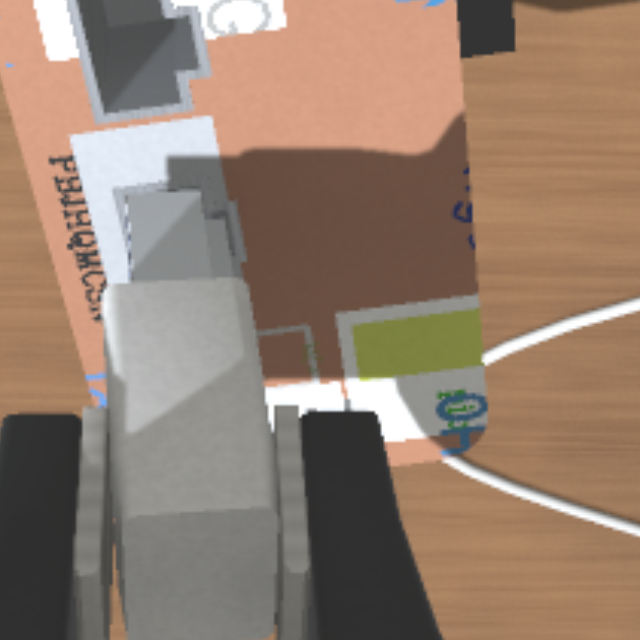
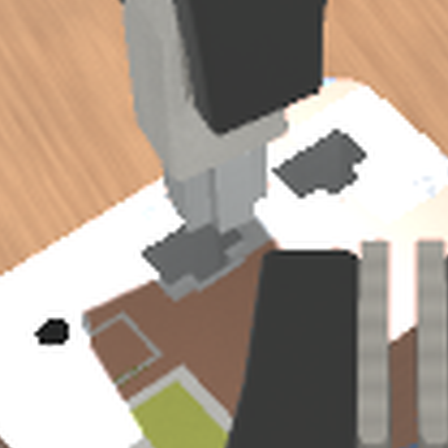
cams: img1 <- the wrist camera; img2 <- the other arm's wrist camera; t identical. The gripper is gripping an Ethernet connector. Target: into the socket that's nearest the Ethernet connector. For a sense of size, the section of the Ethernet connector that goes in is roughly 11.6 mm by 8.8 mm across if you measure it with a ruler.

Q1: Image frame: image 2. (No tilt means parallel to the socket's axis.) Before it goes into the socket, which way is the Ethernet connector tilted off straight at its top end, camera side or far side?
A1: Camera side
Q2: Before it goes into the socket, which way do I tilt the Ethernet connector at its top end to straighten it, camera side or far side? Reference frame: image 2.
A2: Far side
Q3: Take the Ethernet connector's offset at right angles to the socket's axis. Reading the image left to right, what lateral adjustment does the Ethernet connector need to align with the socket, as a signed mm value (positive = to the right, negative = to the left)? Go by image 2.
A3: -4 mm
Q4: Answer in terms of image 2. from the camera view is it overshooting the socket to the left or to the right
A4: to the right
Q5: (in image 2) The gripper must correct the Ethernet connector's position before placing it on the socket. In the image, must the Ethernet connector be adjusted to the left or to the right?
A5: To the left
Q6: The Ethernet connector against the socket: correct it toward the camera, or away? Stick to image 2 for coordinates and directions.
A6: toward the camera
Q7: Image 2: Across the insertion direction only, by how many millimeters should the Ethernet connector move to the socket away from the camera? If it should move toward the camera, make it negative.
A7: -2 mm
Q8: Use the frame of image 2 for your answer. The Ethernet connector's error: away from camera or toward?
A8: Away from the camera.
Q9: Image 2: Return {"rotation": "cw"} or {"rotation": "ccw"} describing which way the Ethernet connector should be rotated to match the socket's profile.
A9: {"rotation": "ccw"}
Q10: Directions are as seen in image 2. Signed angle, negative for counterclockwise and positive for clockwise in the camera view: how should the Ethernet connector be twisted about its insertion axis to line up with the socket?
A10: -9°
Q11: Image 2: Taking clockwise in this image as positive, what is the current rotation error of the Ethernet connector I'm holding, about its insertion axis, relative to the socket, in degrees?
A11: +9°
